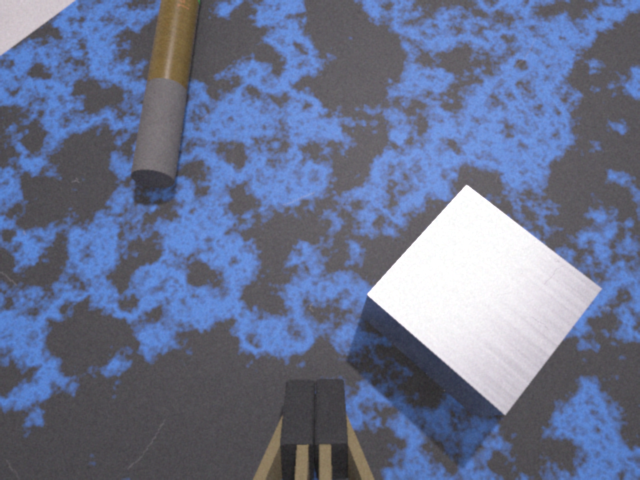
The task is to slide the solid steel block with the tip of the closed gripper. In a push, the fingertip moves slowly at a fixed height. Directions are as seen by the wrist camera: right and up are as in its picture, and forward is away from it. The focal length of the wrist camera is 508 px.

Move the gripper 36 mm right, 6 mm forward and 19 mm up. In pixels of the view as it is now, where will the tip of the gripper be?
(421, 332)

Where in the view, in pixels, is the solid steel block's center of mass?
(469, 303)

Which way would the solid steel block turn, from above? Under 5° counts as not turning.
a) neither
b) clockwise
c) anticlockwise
a
